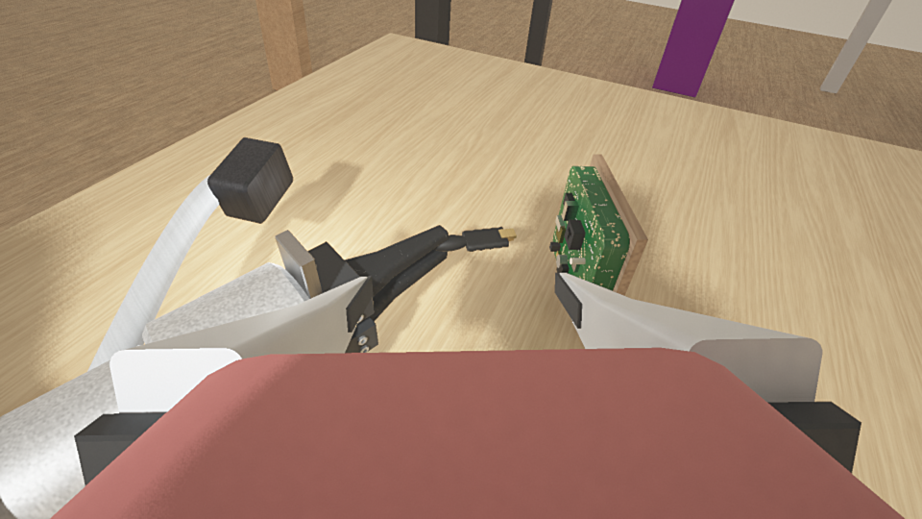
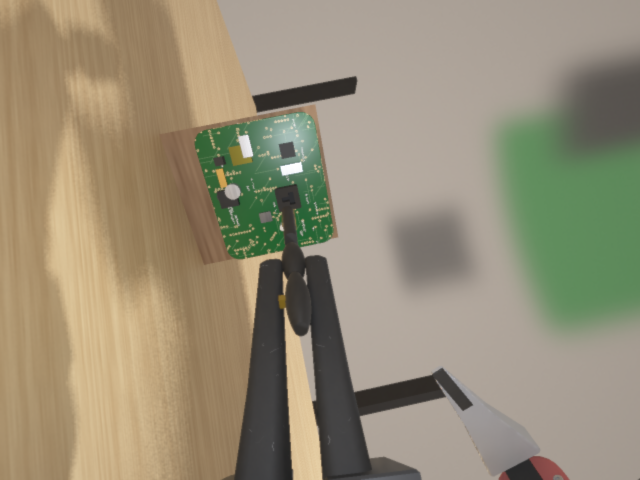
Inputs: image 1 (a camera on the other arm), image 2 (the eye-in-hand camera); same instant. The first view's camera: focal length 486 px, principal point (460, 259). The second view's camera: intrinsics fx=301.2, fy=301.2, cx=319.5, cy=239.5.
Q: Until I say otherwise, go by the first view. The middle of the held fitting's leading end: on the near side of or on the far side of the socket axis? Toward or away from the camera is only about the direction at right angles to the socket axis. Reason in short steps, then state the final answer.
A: Tip at (514, 235), socket at (569, 234)
Gap along the axis ≈ 29.8 mm
Pushed straight in, it lands at (569, 236)
Its miss has a component of 0.6 px to the near side
Scale that way ≈ 0.58 px/mm
Offset = 0.6 / 0.58 = 1.0 mm
So: Near side
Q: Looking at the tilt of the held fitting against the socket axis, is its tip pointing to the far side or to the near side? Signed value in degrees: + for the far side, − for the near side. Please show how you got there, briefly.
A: If it were straight, the held fitting would be seen about 79° from end-on
It's seen about 69° from end-on
Its back end leans 79 - 69 = 10° to the near side, so its tip points to the far side
So: 10
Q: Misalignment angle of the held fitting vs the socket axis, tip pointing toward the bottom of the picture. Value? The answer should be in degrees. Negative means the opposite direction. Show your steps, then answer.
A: Tip at (514, 235)
30 mm back along its center line: (459, 242)
If it were straight, that would be at (457, 234)
The difference has a component of 7.1 px toward the bottom of the picture
At about 1.95 px/mm, that's 7.1 / 1.95 = 3.6 mm
Its back end leans asin(3.6 / 30) = 7° that way, so its tip points toward the top of the picture
So: -7
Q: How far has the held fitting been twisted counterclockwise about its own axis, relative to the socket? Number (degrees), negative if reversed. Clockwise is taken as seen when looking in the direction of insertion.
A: -7
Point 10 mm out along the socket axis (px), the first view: (550, 234)
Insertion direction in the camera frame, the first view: [1.00, 0.01, 0.09]
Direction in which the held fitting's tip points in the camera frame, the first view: [0.96, -0.12, 0.25]
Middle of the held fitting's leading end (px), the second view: (288, 215)
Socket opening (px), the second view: (288, 199)
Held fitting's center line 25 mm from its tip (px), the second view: (291, 246)
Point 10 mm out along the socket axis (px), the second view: (287, 202)
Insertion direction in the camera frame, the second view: [-0.09, -0.32, 0.94]
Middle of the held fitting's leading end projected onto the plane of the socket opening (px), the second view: (288, 201)
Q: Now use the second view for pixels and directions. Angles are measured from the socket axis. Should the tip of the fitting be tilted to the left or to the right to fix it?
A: The tip should be tilted to the right.
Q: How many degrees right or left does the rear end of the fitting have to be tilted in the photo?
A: 3° left.
